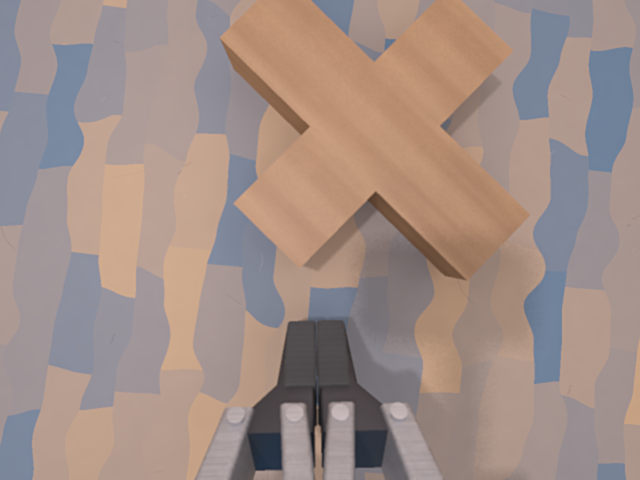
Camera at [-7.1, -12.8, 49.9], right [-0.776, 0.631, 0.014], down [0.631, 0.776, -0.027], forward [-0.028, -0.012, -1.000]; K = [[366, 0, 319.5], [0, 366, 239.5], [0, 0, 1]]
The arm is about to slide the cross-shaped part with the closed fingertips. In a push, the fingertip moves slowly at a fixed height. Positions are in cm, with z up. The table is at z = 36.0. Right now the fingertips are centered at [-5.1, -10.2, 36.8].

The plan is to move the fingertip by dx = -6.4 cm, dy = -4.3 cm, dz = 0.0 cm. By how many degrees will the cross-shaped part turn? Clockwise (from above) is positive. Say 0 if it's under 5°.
0

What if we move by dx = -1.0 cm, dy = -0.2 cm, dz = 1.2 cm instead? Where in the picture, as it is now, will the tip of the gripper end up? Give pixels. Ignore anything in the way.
[337, 328]

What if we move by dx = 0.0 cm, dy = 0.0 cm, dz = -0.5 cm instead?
[316, 338]

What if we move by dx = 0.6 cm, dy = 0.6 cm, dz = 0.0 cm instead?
[315, 366]
